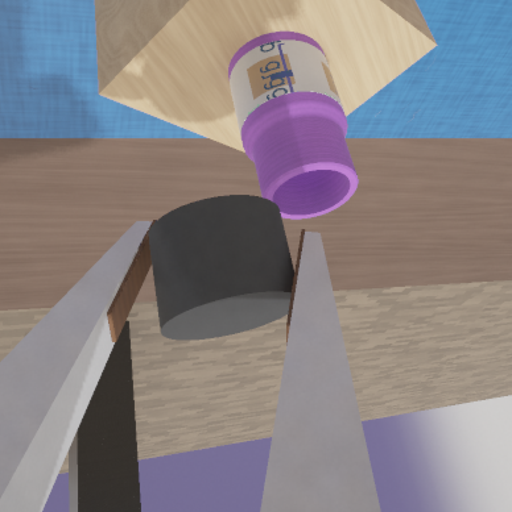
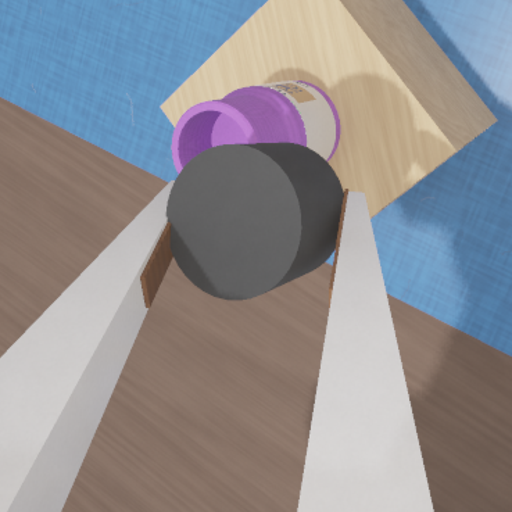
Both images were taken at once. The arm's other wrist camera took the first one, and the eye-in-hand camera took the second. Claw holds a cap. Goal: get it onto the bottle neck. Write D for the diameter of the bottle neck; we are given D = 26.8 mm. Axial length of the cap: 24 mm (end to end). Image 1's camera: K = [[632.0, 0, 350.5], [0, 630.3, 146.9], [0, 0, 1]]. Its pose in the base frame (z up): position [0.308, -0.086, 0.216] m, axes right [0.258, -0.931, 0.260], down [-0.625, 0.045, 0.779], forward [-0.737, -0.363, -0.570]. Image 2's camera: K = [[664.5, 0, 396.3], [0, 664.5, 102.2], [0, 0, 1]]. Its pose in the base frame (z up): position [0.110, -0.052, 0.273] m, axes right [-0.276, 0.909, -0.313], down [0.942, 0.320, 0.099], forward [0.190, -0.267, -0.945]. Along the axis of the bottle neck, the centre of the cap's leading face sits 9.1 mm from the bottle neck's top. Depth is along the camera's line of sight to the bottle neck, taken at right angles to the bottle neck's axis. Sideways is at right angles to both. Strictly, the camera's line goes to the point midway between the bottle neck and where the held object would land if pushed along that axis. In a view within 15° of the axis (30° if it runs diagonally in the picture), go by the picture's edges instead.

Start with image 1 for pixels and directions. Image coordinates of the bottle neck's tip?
(311, 193)
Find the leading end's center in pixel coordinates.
(215, 224)
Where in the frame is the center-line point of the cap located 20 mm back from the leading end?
(230, 302)
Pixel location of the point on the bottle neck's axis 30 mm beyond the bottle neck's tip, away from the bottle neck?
(339, 292)
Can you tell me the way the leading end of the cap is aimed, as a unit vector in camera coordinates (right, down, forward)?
[-0.26, -0.85, 0.45]
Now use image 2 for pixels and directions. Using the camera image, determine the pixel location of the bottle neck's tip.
(213, 151)
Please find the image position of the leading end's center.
(284, 209)
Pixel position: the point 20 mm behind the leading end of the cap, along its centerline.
(240, 219)
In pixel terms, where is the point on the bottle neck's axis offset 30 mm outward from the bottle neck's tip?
(135, 174)
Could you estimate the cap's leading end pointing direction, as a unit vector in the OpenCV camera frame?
[0.31, 0.04, 0.95]
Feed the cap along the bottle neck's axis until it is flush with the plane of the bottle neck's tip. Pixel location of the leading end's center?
(301, 200)
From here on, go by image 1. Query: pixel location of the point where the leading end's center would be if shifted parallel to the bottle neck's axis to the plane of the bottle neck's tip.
(211, 194)
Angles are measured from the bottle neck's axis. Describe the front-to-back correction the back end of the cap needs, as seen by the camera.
Leaning toward the camera
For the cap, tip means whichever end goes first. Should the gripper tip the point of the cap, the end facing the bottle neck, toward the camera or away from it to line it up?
Away from it
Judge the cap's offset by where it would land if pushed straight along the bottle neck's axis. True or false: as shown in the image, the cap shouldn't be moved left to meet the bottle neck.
True
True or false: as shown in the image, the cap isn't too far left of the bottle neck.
False
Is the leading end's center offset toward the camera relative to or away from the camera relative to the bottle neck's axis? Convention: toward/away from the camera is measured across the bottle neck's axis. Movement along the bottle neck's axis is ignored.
toward
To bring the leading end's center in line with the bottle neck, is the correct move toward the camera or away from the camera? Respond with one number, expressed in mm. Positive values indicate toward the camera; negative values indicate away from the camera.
-10.5
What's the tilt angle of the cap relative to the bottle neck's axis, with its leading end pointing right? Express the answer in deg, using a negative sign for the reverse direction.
0
